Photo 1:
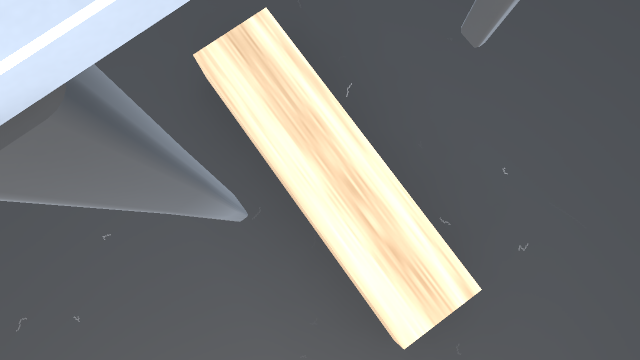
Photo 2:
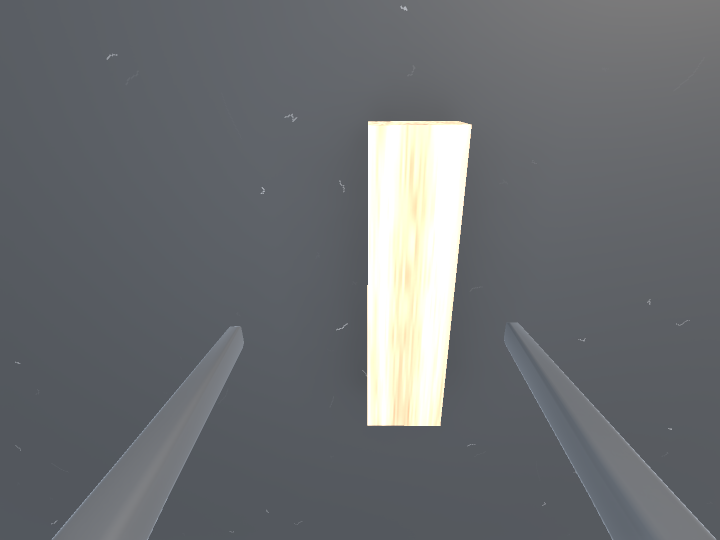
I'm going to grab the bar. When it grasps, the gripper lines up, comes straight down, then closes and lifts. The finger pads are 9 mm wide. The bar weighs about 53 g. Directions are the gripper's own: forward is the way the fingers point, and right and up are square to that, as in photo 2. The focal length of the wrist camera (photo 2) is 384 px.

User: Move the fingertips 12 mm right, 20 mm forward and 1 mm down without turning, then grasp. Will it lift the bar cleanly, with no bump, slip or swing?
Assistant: Yes.

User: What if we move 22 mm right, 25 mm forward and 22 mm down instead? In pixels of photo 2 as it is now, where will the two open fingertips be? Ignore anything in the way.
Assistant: (317, 343) and (531, 340)

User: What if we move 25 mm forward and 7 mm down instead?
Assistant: (263, 316) and (483, 312)

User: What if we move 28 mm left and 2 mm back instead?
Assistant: (164, 338) and (426, 335)
